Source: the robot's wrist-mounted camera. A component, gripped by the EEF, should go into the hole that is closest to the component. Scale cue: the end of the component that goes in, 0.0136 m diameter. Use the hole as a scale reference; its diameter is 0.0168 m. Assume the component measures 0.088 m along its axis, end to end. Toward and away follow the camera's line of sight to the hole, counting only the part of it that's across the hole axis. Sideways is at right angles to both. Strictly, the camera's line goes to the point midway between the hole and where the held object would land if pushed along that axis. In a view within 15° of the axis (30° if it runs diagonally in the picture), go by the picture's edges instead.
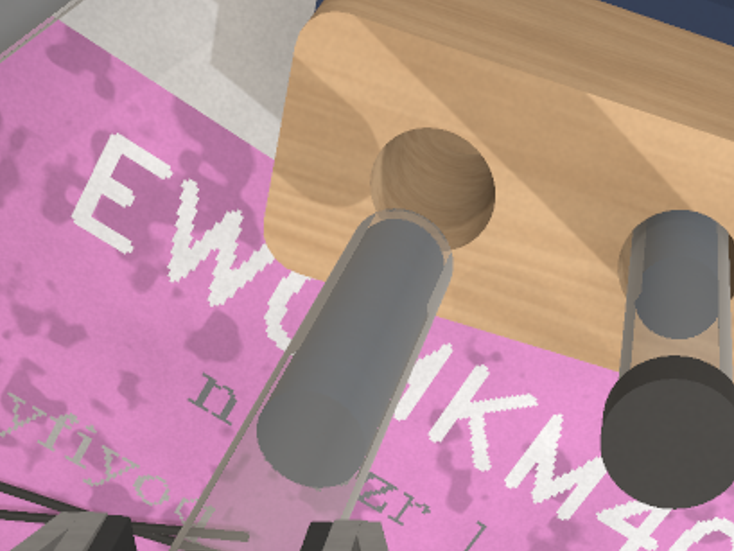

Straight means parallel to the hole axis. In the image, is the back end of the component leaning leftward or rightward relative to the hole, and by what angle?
Leftward, 2°
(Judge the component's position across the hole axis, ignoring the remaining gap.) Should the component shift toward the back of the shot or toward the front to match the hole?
Toward the front
